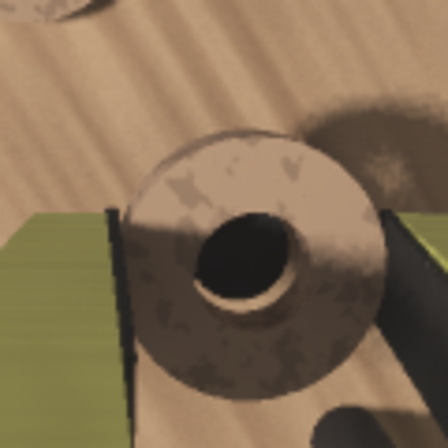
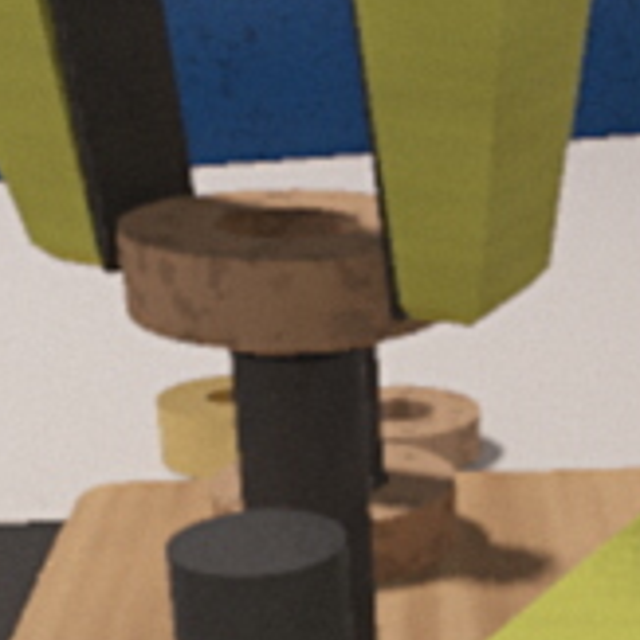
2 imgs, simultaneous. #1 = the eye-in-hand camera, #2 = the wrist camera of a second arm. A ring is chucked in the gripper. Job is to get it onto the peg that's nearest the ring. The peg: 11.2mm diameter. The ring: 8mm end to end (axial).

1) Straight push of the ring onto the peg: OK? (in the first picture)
Yes. It's lined up and straight, so slide it straight on.
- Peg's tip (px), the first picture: (239, 251)
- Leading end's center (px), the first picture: (243, 256)
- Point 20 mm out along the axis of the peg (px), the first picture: (271, 298)
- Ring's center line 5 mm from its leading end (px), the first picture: (251, 266)
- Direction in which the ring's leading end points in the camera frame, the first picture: [0.00, -0.22, 0.97]
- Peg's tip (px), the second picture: (296, 343)
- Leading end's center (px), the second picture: (294, 307)
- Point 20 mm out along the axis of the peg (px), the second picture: (280, 113)
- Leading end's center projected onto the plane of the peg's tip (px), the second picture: (297, 343)
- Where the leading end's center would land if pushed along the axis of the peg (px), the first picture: (239, 249)
